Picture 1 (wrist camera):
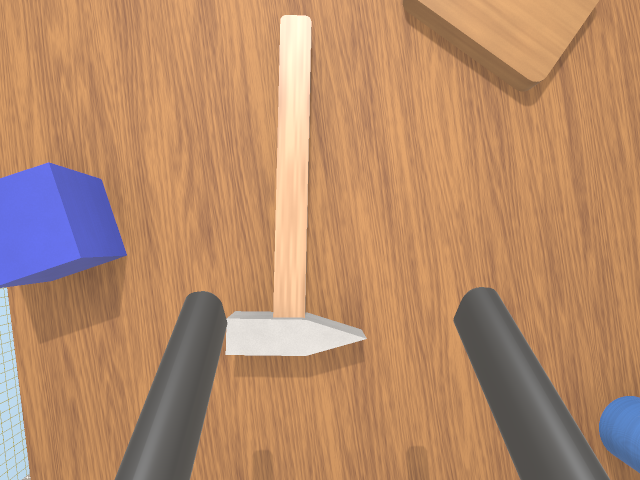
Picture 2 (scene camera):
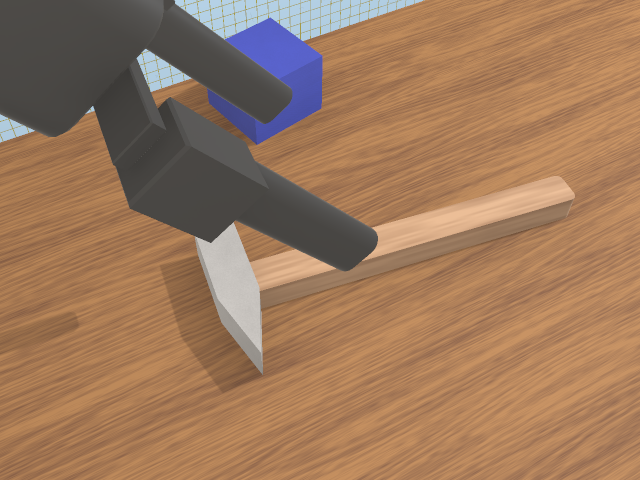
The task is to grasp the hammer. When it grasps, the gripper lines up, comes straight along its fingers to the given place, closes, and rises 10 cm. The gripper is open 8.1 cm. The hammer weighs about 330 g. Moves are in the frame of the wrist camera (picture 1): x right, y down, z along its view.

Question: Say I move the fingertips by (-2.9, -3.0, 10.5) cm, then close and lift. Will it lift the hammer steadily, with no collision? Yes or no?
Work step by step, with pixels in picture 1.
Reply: Open fingertips: (229, 230) and (348, 229)
Their height above the table: 0.9 cm
Way in: clear.
The fingers overlap it by 2.0 cm from their tips.
Width at the pads: 2.0 cm
Once gripped, the pads press on it head-on.
Weight: about 330 g
Center of mass: (285, 311)
The pads can hold that.
Answer: Yes

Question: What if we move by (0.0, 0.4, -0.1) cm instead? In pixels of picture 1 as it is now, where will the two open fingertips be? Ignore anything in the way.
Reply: (225, 319) and (456, 315)

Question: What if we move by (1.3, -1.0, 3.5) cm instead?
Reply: (276, 270) and (451, 268)

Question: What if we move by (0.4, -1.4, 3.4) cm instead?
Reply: (256, 261) and (432, 259)

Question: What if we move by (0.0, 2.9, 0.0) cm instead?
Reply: (226, 392) and (456, 387)
